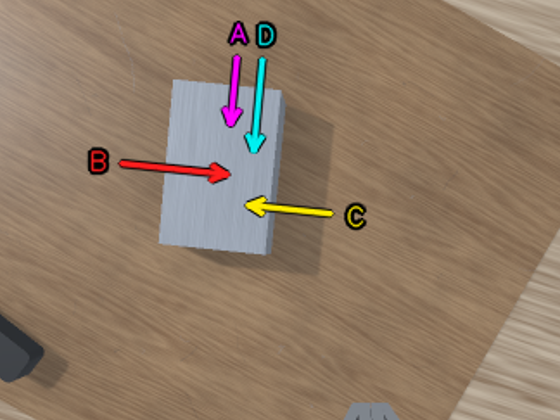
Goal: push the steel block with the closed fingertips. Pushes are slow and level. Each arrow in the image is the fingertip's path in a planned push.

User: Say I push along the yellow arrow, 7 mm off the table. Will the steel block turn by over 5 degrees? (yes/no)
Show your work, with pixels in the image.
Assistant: The push goes from [330, 213] to [249, 205].
In the image, it goes mostly left.
The center of mass is at [224, 171].
The push's line passes below the center of mass.
Pushing left, below the center of mass, turns it clockwise.
Answer: yes
